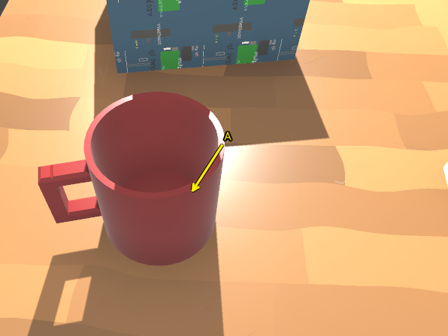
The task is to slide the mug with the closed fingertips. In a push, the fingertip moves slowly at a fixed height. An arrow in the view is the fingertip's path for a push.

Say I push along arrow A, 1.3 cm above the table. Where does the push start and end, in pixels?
From (222, 145) to (192, 190)

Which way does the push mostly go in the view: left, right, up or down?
down

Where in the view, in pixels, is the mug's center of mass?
(148, 189)

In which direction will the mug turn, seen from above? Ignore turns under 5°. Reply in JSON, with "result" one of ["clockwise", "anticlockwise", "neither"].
{"result": "clockwise"}
